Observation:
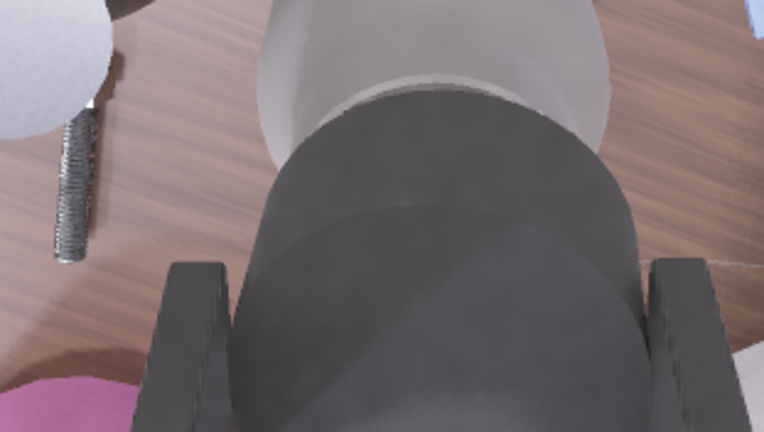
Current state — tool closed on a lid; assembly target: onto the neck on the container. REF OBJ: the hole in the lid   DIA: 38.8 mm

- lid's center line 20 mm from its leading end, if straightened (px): [451, 362]
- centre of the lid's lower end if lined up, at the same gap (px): [436, 264]
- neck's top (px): [435, 218]
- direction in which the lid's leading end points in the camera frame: [0.08, -0.36, 0.93]
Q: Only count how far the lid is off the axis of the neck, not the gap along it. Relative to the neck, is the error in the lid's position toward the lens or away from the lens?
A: Toward the lens
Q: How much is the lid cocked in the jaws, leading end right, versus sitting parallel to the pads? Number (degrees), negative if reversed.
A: 3.8
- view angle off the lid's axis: 36.9 degrees
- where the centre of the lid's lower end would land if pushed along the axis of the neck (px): [445, 206]
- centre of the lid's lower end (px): [447, 252]
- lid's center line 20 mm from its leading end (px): [437, 376]
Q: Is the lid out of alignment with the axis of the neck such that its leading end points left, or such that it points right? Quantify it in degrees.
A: right, 4.1 degrees
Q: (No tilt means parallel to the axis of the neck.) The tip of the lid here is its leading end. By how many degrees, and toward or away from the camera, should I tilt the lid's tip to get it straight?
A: 4.9 degrees, away from the camera.
